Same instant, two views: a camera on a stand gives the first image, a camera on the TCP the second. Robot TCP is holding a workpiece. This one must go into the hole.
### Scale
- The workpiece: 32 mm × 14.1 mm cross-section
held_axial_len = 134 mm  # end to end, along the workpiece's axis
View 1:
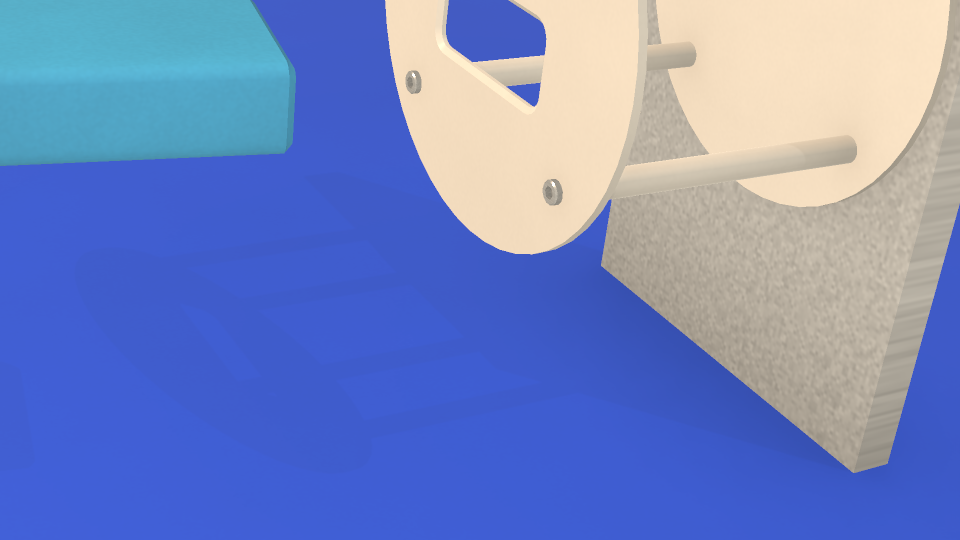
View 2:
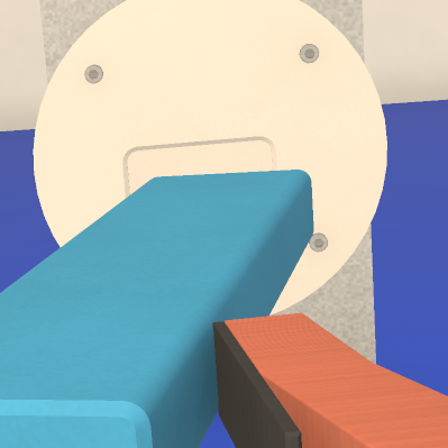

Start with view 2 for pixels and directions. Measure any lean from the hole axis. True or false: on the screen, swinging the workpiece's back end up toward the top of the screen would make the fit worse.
False
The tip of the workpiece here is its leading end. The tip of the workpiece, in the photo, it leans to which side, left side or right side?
right
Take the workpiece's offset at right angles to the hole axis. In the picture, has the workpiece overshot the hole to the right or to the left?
It has overshot to the right.
